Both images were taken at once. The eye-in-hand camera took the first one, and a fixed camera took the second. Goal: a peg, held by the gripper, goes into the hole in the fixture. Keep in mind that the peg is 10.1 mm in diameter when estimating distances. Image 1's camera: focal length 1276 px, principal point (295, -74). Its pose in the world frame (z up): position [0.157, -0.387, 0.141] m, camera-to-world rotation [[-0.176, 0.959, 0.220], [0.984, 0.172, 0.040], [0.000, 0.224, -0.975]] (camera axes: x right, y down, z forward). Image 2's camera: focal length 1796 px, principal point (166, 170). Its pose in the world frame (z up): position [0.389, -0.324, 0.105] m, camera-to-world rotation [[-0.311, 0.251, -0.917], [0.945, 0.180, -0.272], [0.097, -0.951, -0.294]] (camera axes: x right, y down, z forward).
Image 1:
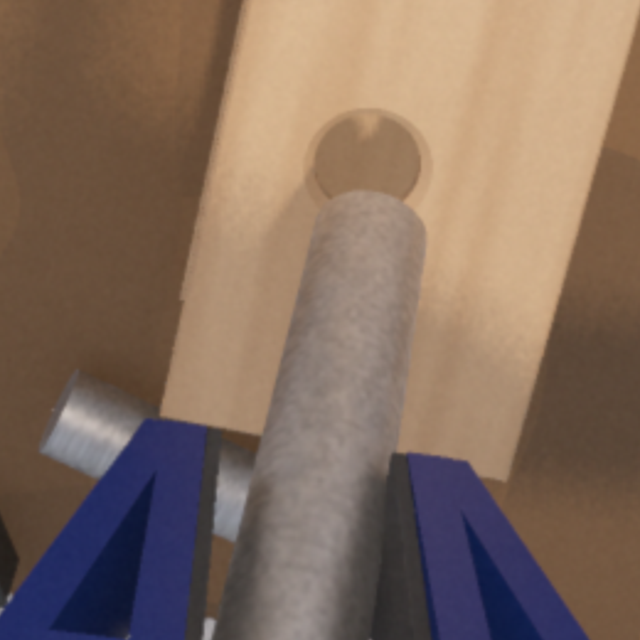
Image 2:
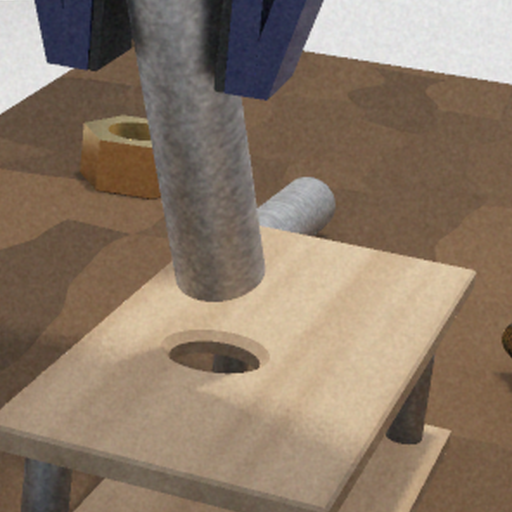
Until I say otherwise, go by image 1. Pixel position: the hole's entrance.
(368, 169)
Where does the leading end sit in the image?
(371, 233)
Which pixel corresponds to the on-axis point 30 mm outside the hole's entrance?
(390, 336)
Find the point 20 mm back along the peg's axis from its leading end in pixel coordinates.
(333, 422)
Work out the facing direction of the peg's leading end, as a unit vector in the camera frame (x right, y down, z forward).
[0.19, -0.52, 0.83]
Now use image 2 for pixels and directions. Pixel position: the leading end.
(220, 273)
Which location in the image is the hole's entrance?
(215, 350)
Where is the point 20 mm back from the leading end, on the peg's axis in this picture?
(196, 123)
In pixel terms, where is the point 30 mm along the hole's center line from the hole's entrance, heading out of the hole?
(244, 96)
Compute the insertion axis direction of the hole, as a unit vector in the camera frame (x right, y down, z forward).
[-0.10, 0.95, 0.29]
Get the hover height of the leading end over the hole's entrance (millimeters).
10.0 mm
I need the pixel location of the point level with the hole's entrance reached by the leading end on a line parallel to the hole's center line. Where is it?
(211, 356)
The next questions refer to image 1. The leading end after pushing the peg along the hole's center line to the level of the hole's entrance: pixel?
(365, 185)
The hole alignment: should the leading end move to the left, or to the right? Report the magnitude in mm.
right, 0.5 mm
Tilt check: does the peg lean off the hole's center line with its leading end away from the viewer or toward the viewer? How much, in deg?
toward, 17 deg
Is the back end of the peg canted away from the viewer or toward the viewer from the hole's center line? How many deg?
away, 17 deg
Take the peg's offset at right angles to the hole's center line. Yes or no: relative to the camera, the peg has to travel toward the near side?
Yes
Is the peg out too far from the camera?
Yes
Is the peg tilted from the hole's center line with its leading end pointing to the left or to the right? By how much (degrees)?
right, 13 deg
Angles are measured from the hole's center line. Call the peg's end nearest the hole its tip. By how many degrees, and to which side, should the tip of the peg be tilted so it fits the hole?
13° to the left
